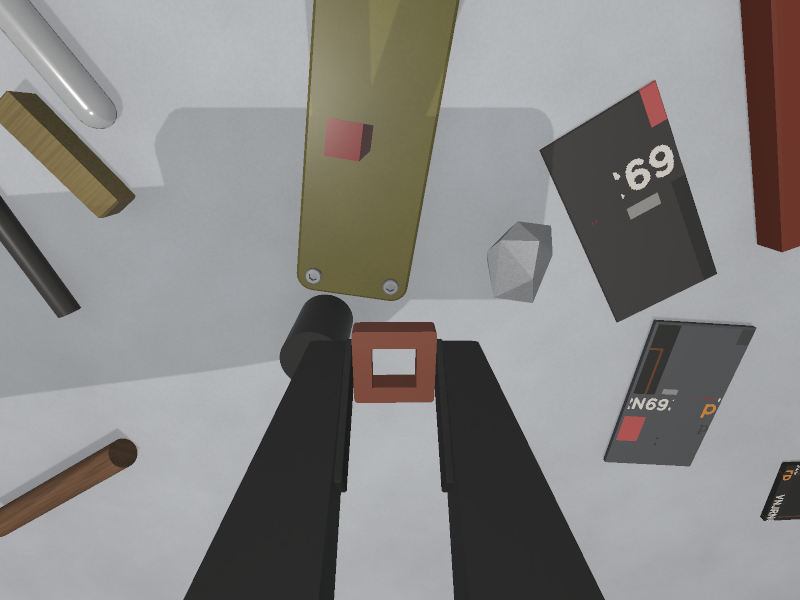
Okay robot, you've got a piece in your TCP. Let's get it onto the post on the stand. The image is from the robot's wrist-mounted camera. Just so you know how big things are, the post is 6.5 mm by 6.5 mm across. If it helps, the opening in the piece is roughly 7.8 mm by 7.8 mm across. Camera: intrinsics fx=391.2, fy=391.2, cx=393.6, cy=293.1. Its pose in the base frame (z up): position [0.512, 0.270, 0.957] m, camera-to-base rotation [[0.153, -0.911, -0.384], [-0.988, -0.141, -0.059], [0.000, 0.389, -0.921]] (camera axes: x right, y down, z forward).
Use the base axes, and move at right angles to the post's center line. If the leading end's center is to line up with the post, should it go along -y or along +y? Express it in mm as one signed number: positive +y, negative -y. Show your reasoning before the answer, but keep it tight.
Move right ≈ -17.2 mm, along [-0.07, -1.00, 0.00]
Move farther from the camera ≈ -33.7 mm, along [-1.00, 0.07, 0.00]
y: -17.2 × -1.0 + -33.7 × 0.07 = 14.8 mm
Final answer: 14.8
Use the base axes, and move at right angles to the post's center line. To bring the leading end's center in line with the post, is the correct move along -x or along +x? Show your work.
Move right ≈ -17.2 mm, along [-0.07, -1.00, 0.00]
Move farther from the camera ≈ -33.7 mm, along [-1.00, 0.07, 0.00]
x: -17.2 × -0.07 + -33.7 × -1.0 = 34.9 mm
Final answer: +x
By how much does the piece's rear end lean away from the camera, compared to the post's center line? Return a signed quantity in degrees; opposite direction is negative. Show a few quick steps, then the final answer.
Leading end at [393, 356]
10 mm back along its center line: [394, 389]
If it were straight, that would be at [393, 390]
The difference has a component of 0.9 px closer to the camera
At about 5.22 px/mm, that's 0.9 / 5.22 = 0.2 mm
Its rear end leans asin(0.2 / 10) = 1° that way, so its leading end points farther from the camera
Final answer: -1
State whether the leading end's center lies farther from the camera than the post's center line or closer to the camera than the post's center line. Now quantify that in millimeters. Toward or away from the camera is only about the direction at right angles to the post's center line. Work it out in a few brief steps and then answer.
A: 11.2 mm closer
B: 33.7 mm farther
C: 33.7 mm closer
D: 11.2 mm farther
Leading end at [393, 356], post at [343, 140]
Gap along the axis ≈ 14.8 mm
Pushed straight on, it lands at [393, 320]
Its miss has a component of 163.7 px farther from the camera
Scale that way ≈ 4.86 px/mm
Offset = 163.7 / 4.86 = 33.7 mm
Final answer: B
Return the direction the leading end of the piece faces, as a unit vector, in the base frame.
[-0.02, 0.01, -1.00]
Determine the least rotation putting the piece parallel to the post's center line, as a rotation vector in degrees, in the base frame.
[-1, -1, 0]
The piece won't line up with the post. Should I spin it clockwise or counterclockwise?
Spin it 9° clockwise.
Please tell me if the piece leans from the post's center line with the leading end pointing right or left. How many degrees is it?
1° left
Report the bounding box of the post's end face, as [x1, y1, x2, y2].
[324, 117, 363, 161]
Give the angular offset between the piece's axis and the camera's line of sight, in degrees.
31
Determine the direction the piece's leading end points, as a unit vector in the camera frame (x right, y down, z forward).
[-0.01, -0.38, 0.93]
